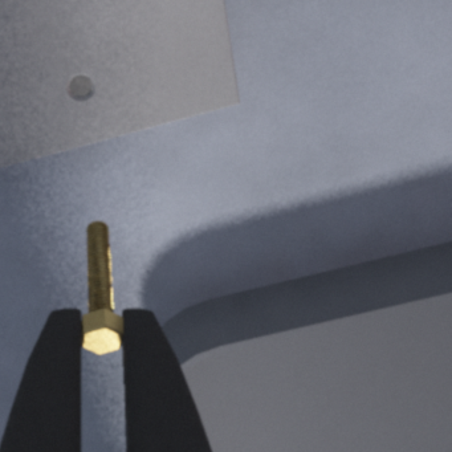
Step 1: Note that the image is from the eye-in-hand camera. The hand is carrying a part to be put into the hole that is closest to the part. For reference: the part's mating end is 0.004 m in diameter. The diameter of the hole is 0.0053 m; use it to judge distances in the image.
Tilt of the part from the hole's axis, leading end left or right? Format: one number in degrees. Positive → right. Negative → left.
3
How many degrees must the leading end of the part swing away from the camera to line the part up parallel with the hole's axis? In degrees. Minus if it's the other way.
10
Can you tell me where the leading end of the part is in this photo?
(97, 228)
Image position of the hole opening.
(81, 87)
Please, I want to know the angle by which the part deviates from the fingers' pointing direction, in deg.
1 deg
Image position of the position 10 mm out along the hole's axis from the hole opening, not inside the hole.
(83, 106)
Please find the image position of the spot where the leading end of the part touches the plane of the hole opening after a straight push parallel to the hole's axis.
(81, 87)
